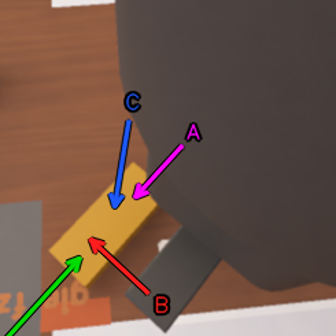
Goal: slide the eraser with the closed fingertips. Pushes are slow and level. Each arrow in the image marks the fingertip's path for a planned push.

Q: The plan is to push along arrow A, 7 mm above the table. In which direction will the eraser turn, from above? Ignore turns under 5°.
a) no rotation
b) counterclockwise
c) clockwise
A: a
